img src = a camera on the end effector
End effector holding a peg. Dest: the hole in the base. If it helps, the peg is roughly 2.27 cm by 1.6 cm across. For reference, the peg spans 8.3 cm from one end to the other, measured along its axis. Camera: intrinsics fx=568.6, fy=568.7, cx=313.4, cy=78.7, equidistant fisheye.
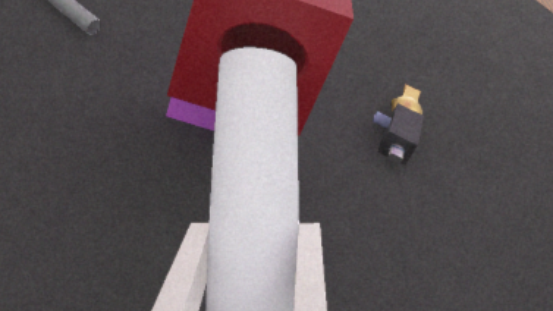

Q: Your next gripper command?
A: Swing the peg's back end 6 degrees left and 22 degrees toward the camera, pivoting on its tip. Twist it 2 degrees clockwise, as seen from its back end. Then slide it straight in.
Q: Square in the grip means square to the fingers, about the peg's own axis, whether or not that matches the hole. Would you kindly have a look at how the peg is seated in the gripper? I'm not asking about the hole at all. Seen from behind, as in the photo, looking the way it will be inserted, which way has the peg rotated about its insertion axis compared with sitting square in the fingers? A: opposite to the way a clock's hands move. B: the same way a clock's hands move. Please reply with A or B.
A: B
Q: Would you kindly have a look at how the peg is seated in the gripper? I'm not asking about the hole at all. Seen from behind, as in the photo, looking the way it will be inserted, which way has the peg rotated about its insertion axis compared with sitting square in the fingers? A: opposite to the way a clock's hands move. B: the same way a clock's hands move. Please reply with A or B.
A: B
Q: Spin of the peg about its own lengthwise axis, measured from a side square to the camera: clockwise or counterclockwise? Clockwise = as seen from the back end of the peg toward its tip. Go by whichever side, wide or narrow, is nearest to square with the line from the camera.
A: Clockwise
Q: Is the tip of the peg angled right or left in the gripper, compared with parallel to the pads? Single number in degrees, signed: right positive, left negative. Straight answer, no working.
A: -1
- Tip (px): (258, 64)
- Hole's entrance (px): (262, 55)
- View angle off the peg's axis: 55 degrees
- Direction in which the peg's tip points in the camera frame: [-0.03, -0.83, 0.56]
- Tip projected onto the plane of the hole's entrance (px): (259, 57)
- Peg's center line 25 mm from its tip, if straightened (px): (250, 116)
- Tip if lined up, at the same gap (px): (261, 62)
